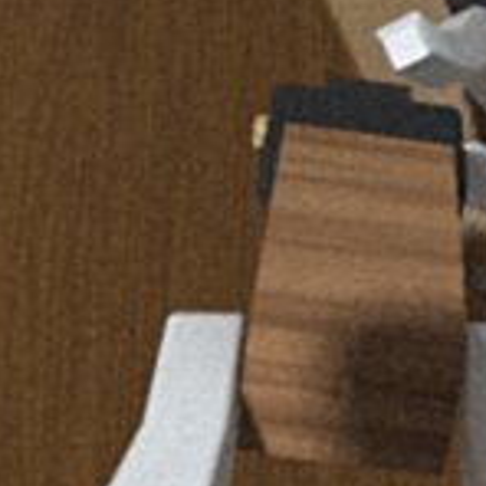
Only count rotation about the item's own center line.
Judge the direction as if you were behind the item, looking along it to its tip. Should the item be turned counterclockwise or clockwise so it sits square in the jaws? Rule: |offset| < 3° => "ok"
counterclockwise

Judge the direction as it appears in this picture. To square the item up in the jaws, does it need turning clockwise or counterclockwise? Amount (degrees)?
counterclockwise, 6°

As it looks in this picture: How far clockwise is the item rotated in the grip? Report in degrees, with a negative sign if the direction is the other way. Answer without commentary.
6
